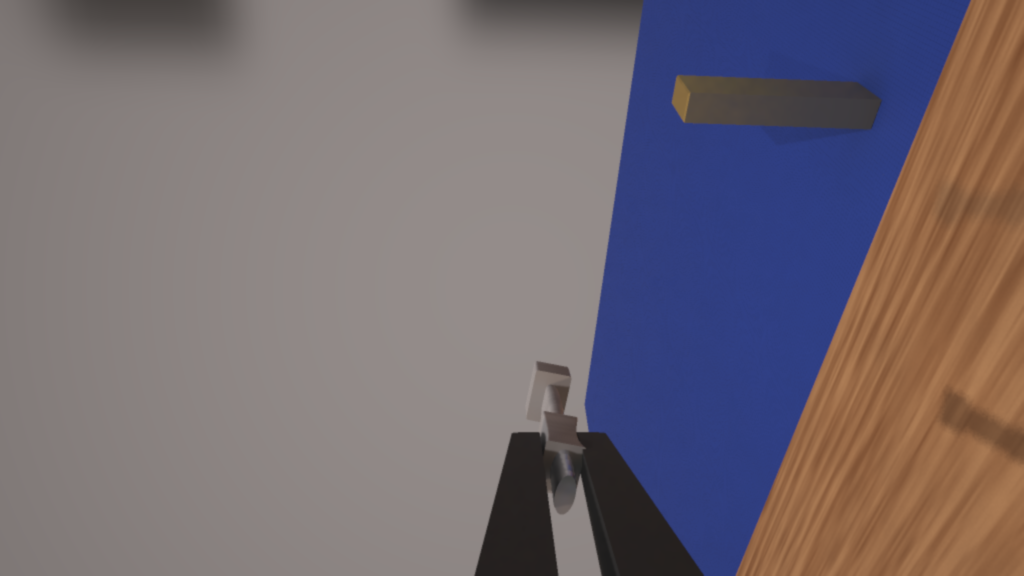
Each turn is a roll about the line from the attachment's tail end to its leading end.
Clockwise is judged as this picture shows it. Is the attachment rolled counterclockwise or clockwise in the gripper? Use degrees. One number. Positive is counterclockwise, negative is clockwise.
-11
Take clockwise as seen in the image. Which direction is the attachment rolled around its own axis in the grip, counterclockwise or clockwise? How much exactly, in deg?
11° clockwise
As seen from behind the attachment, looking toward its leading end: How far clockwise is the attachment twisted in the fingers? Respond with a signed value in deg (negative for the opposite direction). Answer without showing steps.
11
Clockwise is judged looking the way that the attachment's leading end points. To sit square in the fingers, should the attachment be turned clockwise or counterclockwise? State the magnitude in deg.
11° counterclockwise
